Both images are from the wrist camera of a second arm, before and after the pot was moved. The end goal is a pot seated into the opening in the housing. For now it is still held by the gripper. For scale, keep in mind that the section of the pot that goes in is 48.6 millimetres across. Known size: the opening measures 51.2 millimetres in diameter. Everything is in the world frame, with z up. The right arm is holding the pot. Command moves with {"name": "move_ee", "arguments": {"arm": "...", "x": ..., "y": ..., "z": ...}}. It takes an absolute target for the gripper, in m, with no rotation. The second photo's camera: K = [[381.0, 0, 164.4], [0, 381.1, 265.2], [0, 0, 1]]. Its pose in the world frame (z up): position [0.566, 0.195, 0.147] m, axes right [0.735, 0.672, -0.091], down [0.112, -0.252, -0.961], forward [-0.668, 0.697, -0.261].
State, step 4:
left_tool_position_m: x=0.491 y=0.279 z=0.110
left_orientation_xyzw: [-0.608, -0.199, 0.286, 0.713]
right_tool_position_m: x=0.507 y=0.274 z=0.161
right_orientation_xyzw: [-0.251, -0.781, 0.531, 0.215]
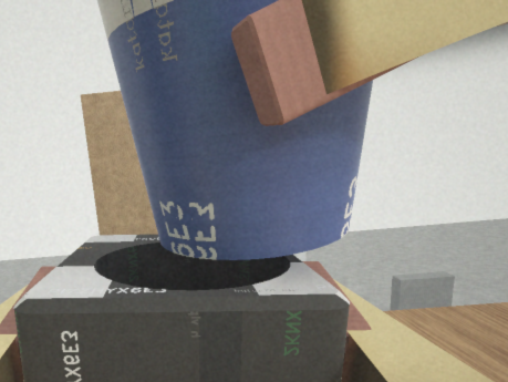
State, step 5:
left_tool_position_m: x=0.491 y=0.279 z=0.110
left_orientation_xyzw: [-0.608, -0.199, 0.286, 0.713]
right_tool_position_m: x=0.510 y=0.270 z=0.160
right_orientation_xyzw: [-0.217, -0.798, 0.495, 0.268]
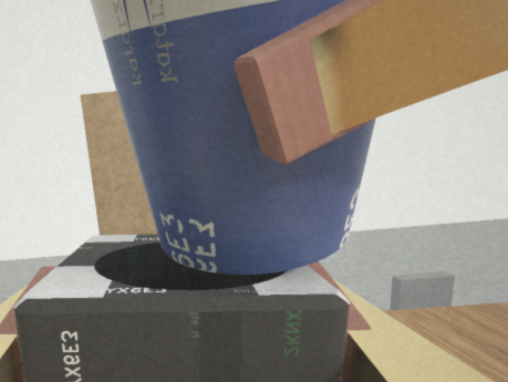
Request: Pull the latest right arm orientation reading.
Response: [-0.217, -0.798, 0.495, 0.268]
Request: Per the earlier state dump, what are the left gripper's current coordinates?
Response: x=0.491 y=0.279 z=0.110
